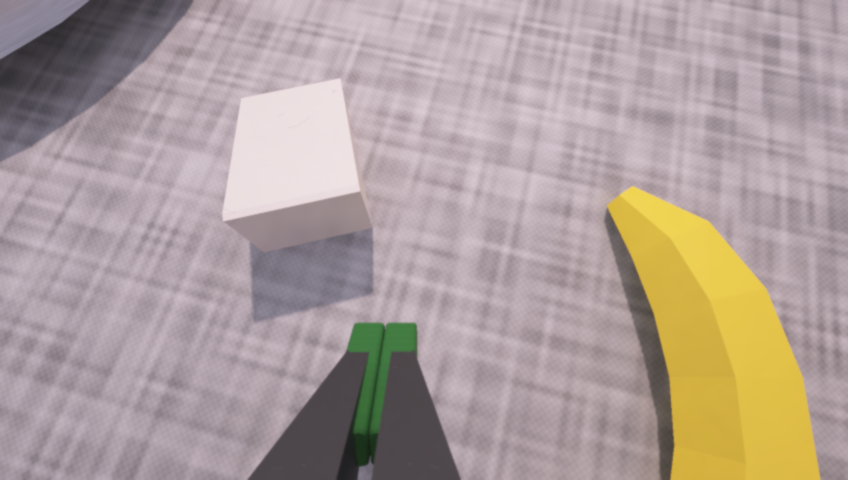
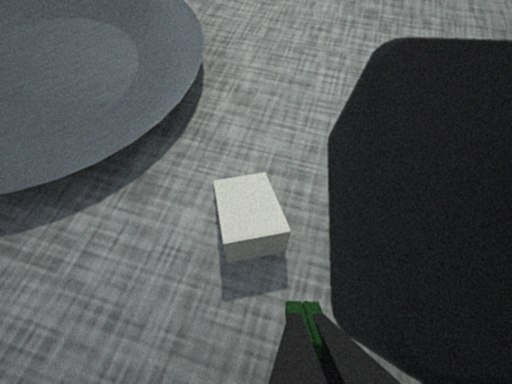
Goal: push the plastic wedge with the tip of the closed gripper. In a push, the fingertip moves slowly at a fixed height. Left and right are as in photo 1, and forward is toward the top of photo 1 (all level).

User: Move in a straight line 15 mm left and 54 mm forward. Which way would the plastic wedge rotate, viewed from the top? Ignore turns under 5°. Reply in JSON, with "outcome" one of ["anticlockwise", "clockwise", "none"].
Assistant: {"outcome": "anticlockwise"}

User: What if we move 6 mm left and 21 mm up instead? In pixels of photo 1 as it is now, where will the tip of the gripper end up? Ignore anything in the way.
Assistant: (348, 326)
